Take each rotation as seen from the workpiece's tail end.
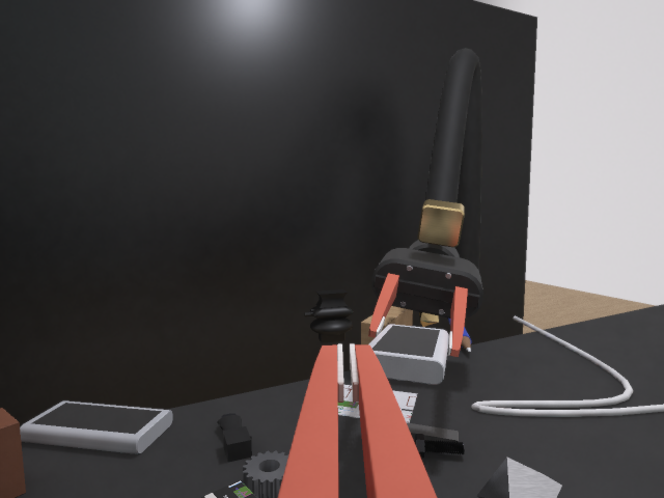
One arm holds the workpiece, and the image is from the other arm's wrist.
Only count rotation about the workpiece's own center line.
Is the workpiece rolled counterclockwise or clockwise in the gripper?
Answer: Clockwise
